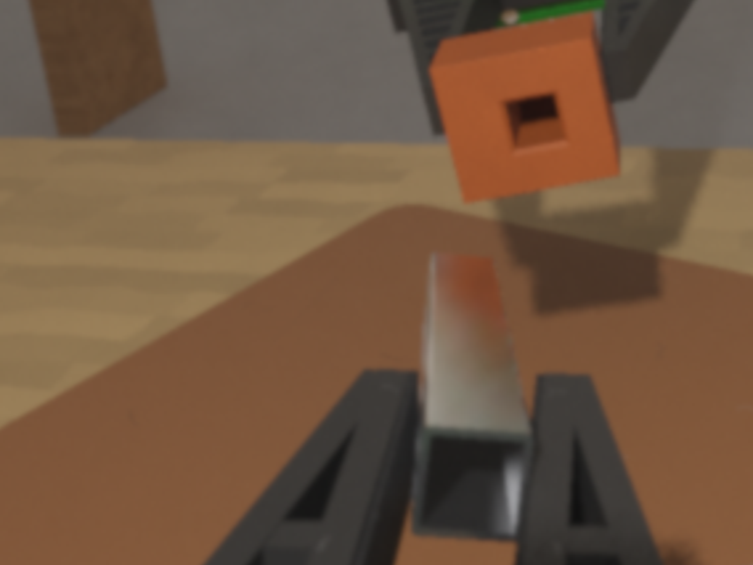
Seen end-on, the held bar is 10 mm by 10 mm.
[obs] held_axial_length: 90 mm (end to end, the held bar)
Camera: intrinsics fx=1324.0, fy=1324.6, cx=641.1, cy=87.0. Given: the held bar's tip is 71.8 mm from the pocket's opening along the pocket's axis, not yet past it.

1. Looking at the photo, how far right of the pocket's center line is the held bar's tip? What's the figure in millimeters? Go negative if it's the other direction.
-6.8
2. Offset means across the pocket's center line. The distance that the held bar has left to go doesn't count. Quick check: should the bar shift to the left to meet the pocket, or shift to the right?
It should shift to the right.
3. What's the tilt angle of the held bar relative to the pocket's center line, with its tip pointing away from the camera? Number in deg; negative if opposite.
17
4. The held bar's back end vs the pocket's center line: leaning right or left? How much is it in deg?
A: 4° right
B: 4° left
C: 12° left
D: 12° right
A
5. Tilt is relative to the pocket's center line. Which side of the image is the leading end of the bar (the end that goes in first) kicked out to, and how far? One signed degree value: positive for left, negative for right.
4°
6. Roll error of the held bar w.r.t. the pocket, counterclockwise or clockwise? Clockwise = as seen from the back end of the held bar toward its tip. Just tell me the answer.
clockwise
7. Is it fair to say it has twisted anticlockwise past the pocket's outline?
No
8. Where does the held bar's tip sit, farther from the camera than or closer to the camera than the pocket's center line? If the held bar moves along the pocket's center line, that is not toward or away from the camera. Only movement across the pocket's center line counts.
farther
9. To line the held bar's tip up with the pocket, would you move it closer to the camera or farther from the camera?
closer
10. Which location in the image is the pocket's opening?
[534, 123]
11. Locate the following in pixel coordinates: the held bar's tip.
[459, 286]
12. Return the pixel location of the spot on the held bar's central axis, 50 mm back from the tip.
[465, 368]
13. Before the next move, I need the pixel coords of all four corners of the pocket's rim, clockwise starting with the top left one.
[504, 104], [554, 95], [564, 142], [515, 151]
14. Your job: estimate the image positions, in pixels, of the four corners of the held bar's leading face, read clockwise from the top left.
[431, 251], [495, 258], [487, 321], [423, 315]
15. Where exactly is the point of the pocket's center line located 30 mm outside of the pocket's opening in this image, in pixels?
[524, 178]
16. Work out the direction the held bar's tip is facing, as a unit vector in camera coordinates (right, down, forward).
[-0.15, -0.05, 0.99]
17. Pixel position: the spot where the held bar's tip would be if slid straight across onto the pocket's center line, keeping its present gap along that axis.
[506, 280]
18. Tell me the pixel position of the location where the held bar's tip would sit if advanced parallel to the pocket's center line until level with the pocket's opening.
[499, 128]
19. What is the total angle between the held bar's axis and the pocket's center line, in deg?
17°
